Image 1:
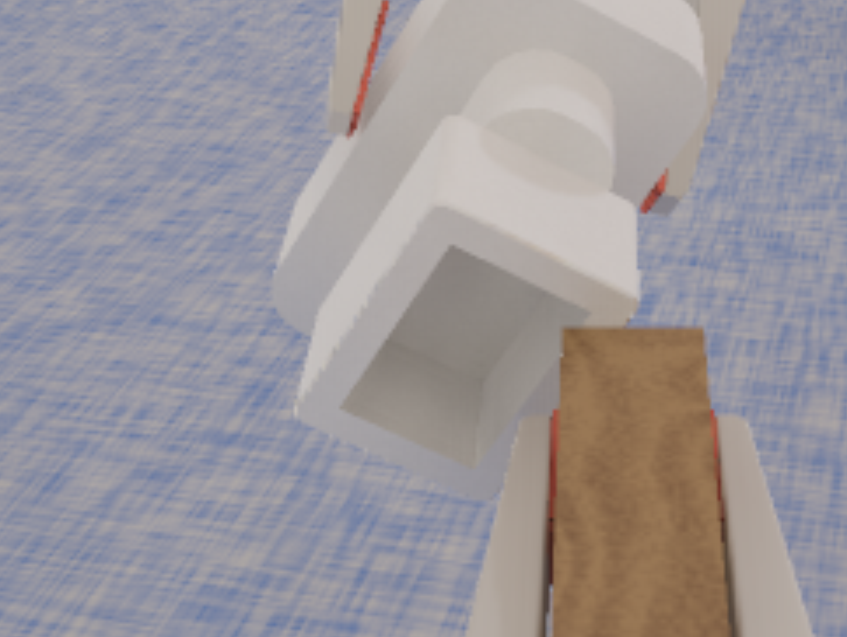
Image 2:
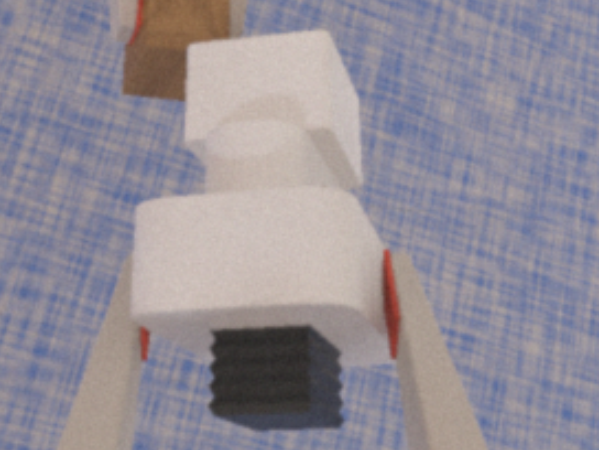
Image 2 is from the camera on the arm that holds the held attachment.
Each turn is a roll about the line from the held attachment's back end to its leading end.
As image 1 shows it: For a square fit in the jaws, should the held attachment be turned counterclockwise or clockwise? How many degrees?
15° counterclockwise
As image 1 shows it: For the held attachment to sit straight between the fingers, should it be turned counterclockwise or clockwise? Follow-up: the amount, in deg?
15° counterclockwise
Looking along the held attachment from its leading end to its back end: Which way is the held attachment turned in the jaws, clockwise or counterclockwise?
Clockwise
